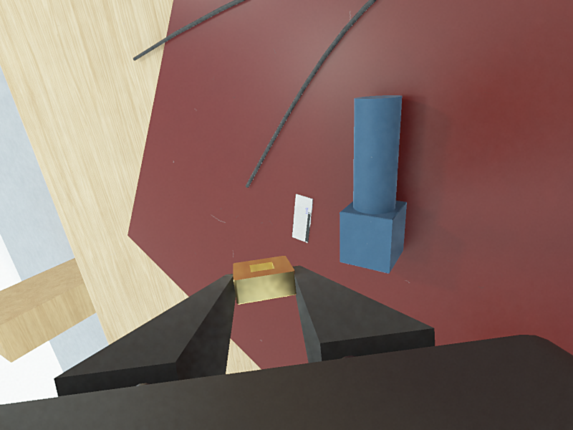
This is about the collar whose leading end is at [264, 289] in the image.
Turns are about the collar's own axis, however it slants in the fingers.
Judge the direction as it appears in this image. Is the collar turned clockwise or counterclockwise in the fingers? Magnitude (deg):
6° counterclockwise
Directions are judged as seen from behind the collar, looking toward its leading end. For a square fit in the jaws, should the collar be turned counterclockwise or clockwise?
clockwise
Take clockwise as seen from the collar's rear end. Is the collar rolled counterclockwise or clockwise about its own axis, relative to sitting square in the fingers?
counterclockwise
